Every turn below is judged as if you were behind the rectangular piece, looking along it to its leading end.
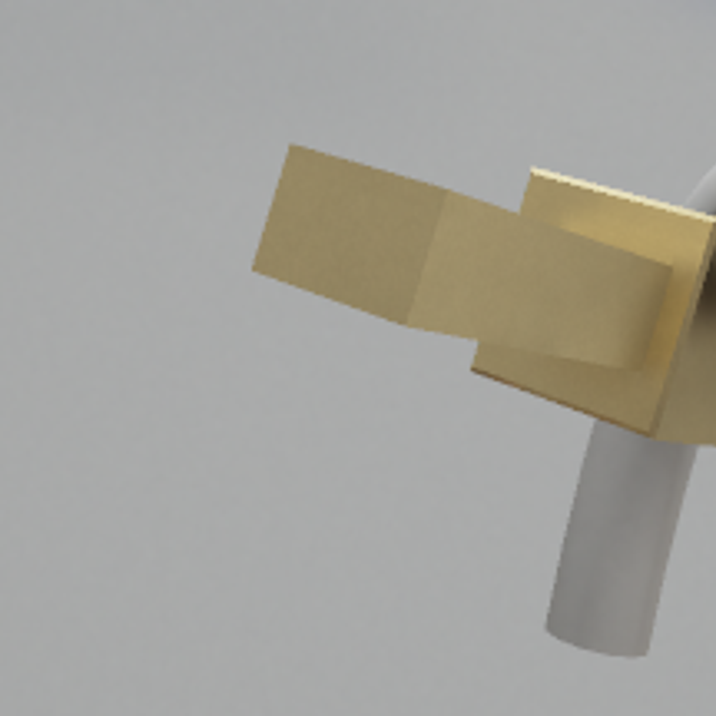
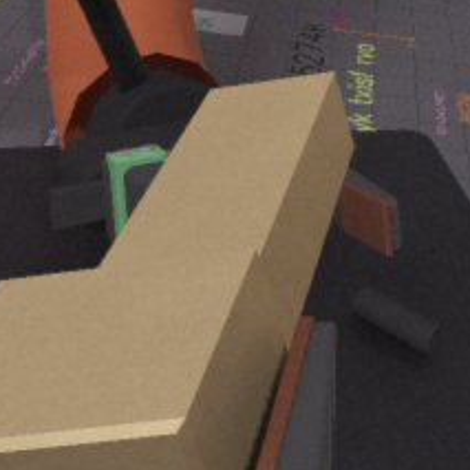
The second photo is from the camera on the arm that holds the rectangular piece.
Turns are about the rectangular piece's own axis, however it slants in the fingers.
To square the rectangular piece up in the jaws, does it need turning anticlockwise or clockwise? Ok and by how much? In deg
13° clockwise
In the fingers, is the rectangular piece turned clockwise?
no
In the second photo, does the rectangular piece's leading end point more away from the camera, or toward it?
away
